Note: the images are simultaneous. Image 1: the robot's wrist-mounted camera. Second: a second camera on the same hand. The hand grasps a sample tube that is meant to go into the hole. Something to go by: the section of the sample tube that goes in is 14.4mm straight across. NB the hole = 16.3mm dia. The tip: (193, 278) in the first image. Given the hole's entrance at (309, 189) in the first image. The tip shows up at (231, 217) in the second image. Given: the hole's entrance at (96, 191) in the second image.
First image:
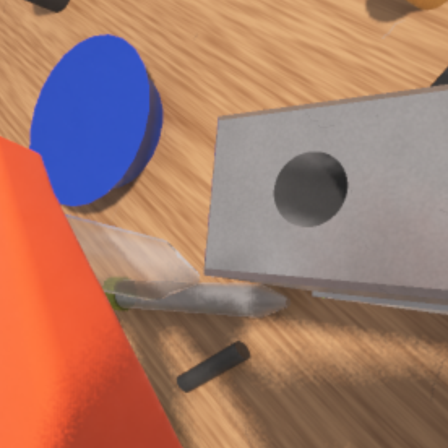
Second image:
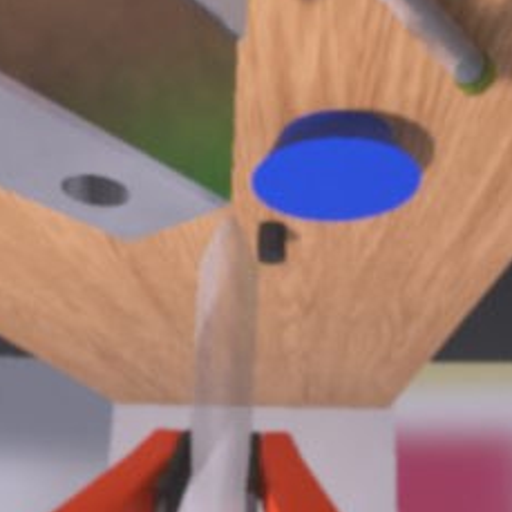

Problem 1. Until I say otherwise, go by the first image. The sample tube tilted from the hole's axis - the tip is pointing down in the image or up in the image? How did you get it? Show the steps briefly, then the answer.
Tip at (193, 278)
20 mm back along its center line: (131, 264)
If it were straight, that would be at (134, 270)
The difference has a component of 4.8 px up in the image
At about 4.49 px/mm, that's 4.8 / 4.49 = 1.1 mm
Its back end leans asin(1.1 / 20) = 3° that way, so its tip points down in the image
Final answer: down
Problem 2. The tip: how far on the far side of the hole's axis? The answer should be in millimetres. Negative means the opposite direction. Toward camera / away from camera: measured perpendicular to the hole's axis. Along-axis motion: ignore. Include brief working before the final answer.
The first image: tip at (193, 278), hole at (309, 189)
The second image: tip at (231, 217), hole at (96, 191)
Let g be the gap along the axis, d the offset away from the first image's camera, and s the offset downward in the first image
s ≈ 24.7 mm
In the first image it looks 16.7 mm out along the axis: 0.53 g + 0.84 d - 0.12 s = 16.7
In the second image it looks 1.1 mm out along the axis: 0.9 g + 0.3 d - 0.33 s = 1.1
Solving: g = 3.1 mm, d = 21.4 mm
Final answer: 21.4
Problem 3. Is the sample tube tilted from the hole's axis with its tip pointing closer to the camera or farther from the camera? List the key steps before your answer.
If it were straight, the sample tube would be seen about 39° from end-on
It's seen about 43° from end-on
Its back end leans 43 - 39 = 4° farther from the camera, so its tip points closer to the camera
Final answer: closer
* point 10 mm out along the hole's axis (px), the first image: (281, 181)
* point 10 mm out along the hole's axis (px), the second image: (92, 229)
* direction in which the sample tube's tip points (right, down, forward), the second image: [0.04, -0.99, 0.15]
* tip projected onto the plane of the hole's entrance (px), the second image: (231, 206)
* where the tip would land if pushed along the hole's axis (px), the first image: (201, 279)
